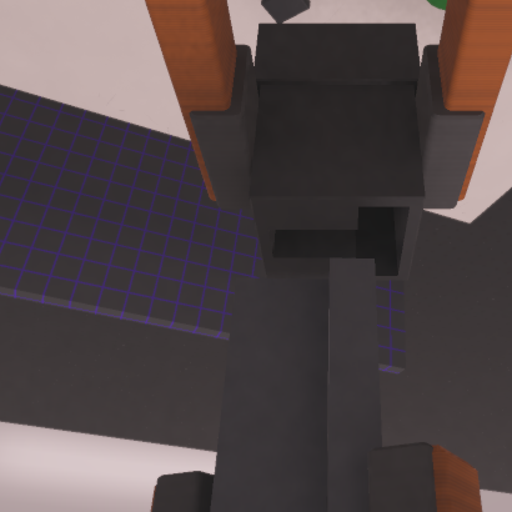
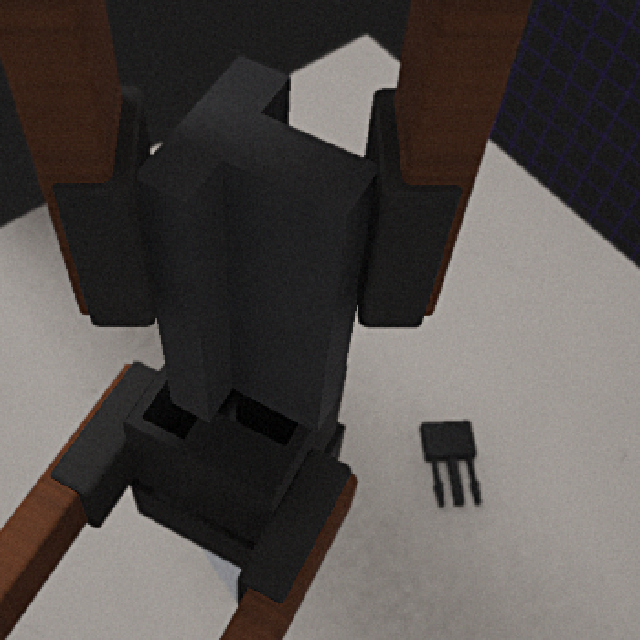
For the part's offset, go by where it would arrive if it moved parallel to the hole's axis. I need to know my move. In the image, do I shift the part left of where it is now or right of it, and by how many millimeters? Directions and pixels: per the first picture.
Right of it, 6.2 mm
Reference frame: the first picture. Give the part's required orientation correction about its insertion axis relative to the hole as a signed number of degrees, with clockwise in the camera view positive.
-2°
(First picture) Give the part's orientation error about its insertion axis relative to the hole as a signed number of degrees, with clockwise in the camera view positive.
2°
